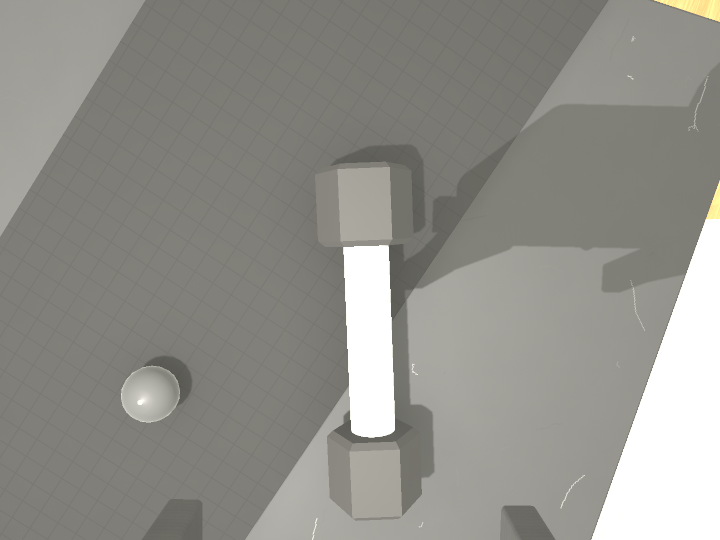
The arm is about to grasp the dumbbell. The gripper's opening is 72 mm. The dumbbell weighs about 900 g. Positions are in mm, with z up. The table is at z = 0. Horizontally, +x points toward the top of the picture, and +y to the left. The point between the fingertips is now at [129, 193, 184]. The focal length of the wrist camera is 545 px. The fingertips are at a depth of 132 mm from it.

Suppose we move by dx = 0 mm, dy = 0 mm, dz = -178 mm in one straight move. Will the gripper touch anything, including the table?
No.
